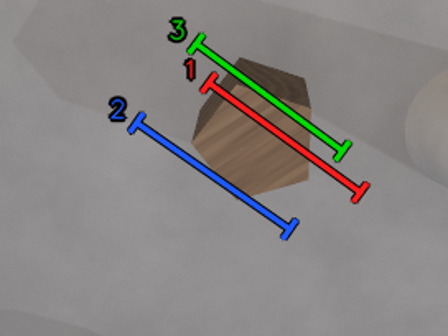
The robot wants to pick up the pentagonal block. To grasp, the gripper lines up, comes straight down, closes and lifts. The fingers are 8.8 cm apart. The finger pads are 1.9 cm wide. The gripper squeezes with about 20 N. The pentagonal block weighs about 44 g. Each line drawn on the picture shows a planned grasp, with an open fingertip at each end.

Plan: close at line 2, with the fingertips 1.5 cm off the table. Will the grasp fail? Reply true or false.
true
